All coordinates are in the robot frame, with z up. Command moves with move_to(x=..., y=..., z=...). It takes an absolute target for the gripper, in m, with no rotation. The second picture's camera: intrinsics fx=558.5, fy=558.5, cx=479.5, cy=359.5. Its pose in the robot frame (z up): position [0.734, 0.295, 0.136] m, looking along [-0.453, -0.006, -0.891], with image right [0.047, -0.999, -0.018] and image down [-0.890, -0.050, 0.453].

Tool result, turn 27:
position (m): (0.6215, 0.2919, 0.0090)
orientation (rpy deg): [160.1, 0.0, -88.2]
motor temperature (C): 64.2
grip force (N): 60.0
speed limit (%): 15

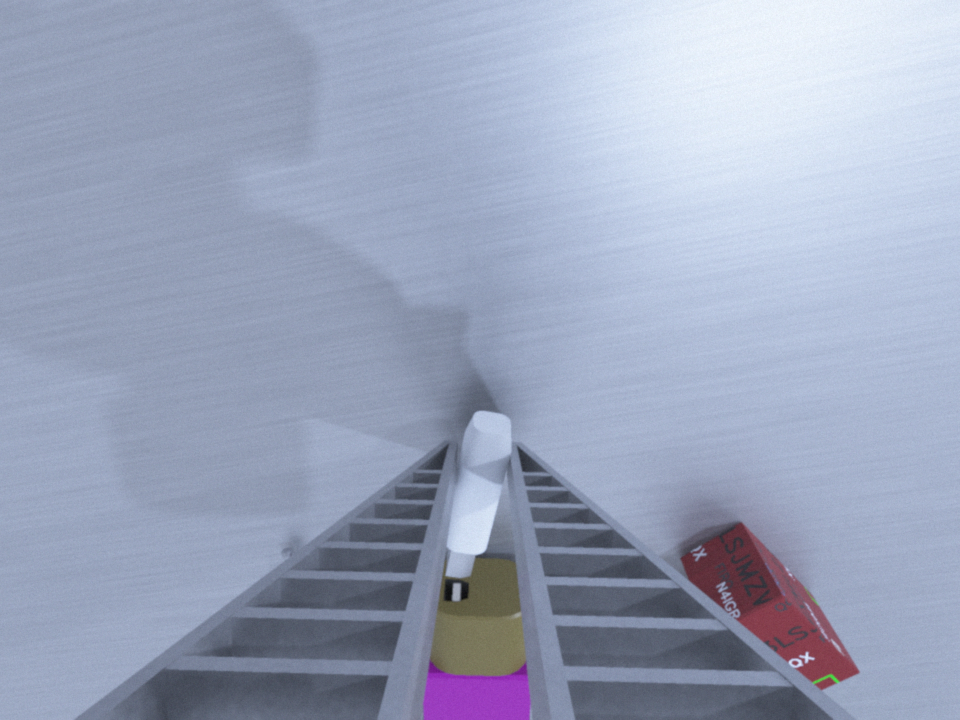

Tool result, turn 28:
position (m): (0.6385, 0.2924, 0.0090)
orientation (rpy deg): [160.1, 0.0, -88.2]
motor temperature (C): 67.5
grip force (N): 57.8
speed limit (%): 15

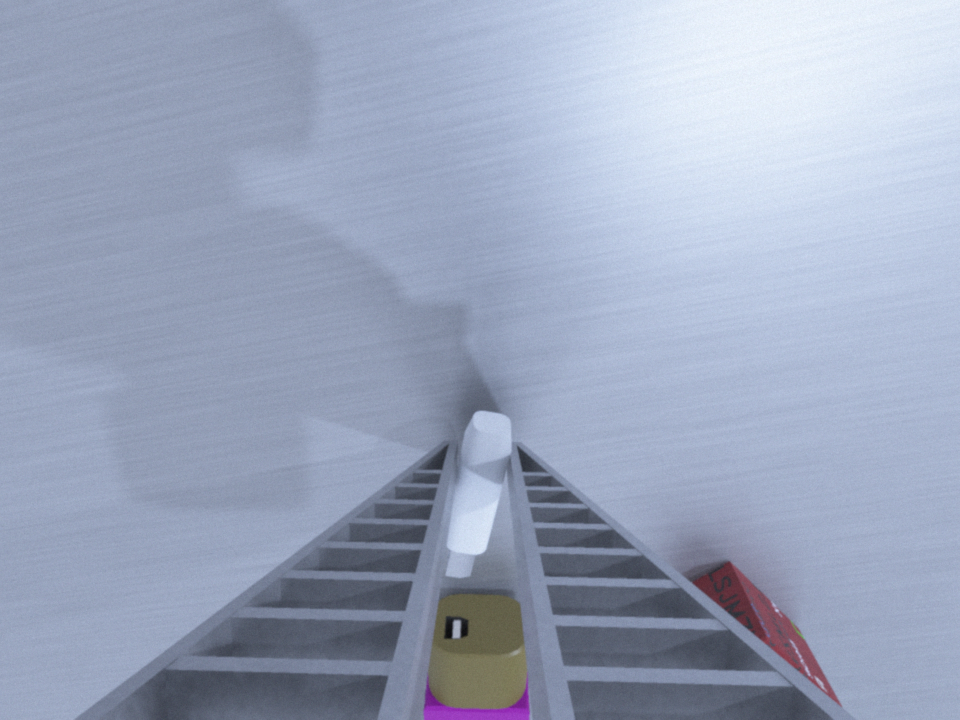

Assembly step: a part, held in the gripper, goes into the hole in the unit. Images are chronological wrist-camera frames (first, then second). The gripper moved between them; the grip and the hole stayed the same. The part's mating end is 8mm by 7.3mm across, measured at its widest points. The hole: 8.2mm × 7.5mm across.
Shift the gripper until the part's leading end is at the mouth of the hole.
move_to(x=0.6124, y=0.2922, z=0.0094)
